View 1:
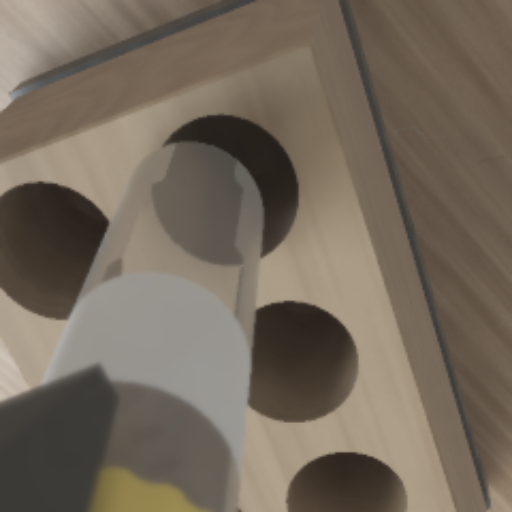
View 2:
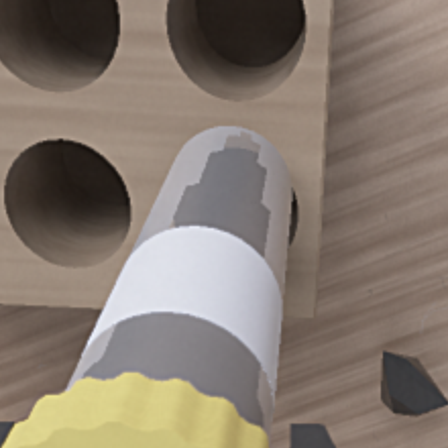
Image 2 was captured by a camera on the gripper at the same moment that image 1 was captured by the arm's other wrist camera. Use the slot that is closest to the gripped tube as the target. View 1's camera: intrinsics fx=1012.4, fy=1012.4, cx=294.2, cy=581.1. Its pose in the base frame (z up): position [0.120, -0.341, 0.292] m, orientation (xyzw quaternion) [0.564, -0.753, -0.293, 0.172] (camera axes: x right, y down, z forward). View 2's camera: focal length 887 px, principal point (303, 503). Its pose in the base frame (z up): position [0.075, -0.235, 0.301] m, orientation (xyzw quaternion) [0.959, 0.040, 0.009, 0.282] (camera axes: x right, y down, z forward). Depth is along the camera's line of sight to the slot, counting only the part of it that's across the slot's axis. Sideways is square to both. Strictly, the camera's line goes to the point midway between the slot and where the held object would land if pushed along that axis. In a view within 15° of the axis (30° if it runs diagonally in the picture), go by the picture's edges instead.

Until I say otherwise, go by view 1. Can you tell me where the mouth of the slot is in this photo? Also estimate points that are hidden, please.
(224, 193)
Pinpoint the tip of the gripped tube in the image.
(193, 213)
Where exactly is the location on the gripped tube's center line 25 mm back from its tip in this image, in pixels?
(182, 260)
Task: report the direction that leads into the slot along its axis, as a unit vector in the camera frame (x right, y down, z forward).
[0.07, -0.63, 0.77]
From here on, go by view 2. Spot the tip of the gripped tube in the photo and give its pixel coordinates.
(231, 189)
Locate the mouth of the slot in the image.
(235, 214)
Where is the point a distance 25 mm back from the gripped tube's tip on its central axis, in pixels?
(221, 226)
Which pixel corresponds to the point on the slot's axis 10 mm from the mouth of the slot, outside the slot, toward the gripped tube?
(232, 225)
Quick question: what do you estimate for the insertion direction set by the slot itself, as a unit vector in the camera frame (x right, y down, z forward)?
[0.00, -0.54, 0.84]
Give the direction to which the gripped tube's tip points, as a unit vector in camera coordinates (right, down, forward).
[0.02, -0.59, 0.80]
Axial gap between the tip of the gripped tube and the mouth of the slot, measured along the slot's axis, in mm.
4 mm
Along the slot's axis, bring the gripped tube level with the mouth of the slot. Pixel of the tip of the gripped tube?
(232, 185)
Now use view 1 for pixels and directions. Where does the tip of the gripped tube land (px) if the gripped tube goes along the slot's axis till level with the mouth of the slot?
(196, 207)
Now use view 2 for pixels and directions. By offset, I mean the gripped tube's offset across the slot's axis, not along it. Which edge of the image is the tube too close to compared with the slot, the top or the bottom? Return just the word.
top
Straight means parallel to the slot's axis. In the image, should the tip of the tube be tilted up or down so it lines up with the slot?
down
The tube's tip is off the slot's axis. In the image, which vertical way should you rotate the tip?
Down
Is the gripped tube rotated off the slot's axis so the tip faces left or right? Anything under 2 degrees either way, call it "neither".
neither
